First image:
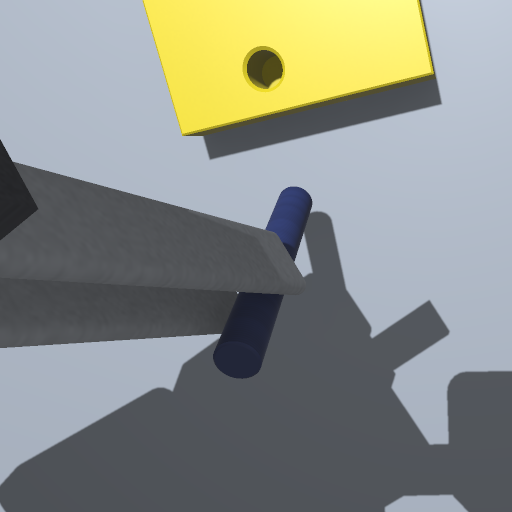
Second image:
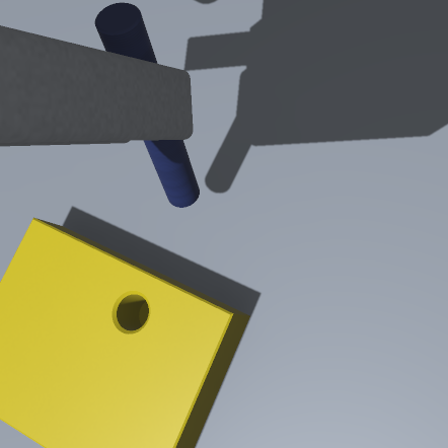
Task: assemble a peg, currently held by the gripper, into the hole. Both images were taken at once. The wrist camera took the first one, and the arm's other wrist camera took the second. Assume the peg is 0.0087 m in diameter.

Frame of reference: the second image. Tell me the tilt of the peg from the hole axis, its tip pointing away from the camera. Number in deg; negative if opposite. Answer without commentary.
4
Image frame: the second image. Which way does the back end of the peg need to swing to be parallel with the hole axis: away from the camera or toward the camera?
Away
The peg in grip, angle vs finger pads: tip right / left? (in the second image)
Left
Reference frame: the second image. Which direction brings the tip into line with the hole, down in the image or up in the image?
Down
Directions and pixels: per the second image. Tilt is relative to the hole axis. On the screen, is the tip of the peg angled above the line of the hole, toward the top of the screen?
No
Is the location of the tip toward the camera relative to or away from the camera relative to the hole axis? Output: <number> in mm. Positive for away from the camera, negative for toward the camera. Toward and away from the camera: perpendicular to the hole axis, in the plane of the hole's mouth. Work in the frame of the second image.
-4.0
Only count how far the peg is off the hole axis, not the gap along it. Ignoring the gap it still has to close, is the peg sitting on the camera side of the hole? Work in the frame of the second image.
Yes
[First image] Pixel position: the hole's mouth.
(263, 69)
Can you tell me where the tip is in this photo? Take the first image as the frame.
(295, 201)
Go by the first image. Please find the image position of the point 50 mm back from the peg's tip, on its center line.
(254, 314)
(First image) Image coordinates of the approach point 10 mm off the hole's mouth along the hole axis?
(251, 65)
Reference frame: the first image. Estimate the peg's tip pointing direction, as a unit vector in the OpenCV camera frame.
[0.04, -0.58, 0.82]
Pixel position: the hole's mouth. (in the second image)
(131, 312)
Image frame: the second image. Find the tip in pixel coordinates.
(183, 194)
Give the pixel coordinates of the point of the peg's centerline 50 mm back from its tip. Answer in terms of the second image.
(136, 68)
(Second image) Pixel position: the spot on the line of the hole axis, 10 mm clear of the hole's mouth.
(112, 310)
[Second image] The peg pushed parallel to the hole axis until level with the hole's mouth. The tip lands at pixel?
(186, 195)
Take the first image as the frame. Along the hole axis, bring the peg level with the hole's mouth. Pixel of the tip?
(297, 200)
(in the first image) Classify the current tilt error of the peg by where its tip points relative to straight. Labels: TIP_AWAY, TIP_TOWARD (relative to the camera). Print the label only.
TIP_AWAY
